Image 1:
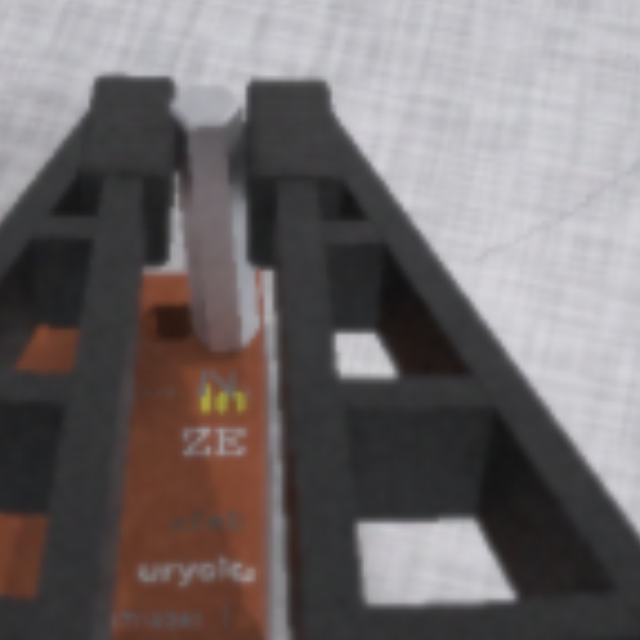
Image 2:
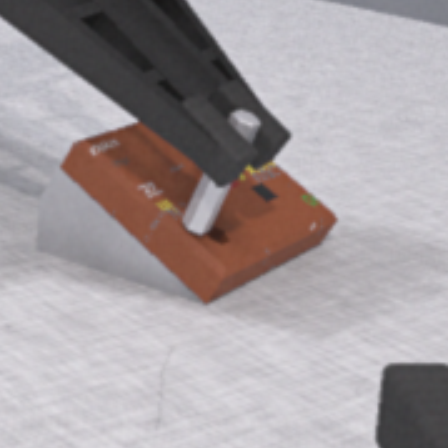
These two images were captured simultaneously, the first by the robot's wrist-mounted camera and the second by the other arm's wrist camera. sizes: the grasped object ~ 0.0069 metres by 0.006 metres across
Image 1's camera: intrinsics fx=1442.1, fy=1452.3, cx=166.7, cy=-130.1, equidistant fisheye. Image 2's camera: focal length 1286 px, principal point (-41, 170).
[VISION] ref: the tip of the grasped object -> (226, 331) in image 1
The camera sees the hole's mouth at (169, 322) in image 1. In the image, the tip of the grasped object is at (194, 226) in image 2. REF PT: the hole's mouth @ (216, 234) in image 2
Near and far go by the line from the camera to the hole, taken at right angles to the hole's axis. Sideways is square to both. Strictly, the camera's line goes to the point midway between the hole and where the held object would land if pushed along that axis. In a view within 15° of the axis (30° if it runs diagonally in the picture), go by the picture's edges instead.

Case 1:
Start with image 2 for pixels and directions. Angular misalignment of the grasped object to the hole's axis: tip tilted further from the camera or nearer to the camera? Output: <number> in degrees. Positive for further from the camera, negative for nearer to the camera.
-2
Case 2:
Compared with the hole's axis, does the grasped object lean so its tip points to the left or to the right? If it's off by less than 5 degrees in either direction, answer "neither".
right
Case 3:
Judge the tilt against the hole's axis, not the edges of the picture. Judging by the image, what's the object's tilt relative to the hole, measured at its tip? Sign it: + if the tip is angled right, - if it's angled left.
7°
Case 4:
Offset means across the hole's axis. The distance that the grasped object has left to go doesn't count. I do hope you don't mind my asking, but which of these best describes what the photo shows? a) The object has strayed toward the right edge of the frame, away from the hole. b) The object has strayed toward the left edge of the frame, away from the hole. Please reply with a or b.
b
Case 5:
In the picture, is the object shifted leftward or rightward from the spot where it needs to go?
It's shifted leftward.
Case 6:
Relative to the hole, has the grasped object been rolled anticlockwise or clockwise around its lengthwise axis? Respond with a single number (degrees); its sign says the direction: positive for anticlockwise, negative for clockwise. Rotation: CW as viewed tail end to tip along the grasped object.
1
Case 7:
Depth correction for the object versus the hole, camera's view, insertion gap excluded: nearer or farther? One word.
farther
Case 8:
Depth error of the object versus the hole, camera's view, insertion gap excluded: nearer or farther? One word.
nearer
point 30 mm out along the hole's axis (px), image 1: (144, 89)
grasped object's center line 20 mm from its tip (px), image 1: (213, 195)
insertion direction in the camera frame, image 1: [0.08, 0.92, 0.38]
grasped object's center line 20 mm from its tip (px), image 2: (227, 158)
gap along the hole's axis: 1.4 mm
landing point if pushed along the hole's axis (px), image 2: (192, 230)
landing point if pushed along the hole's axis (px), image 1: (227, 341)
